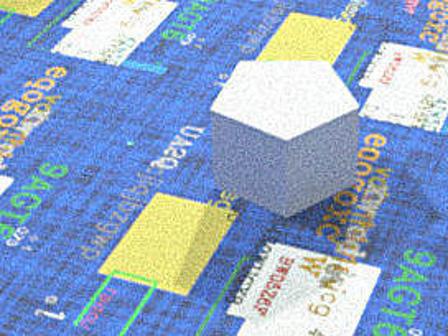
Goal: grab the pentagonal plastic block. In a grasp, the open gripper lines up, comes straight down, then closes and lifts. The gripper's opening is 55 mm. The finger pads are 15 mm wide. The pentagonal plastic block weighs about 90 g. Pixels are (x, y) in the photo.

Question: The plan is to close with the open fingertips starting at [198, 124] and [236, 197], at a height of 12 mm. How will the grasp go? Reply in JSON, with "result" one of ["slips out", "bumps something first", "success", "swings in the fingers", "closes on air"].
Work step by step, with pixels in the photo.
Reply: Way in: clear.
The fingers overlap it by 28 mm from their tips.
They meet a corner or a slope.
That's too steep for friction to hold.
Answer: {"result": "slips out"}
